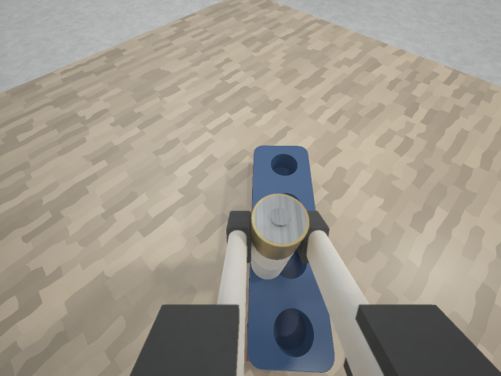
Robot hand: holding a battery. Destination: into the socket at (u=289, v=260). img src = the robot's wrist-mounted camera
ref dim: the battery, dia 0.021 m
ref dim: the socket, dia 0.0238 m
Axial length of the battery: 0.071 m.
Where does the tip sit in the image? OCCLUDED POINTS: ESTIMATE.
[267, 262]

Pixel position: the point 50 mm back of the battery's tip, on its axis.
[274, 236]

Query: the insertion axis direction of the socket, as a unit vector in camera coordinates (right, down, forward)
[0.02, 0.49, 0.87]

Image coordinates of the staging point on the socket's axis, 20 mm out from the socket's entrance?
[294, 254]

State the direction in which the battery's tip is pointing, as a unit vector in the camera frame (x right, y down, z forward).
[0.00, 0.54, 0.84]

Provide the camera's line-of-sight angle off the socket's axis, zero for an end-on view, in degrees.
13°

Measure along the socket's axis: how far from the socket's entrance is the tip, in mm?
Unclear from nearly end-on: about 0 to 15 mm. A side view would settle it.

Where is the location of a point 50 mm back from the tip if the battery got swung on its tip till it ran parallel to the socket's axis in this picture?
[272, 242]

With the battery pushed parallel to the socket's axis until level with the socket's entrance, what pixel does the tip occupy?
[266, 264]

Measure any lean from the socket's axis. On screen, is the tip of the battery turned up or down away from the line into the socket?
down

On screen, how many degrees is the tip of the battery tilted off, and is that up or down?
3°, down

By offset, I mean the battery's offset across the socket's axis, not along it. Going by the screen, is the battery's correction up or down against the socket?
The correction is up on the screen.

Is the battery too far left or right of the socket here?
left

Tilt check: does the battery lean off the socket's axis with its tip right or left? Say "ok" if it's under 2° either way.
ok

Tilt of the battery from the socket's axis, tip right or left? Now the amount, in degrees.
left, 1°
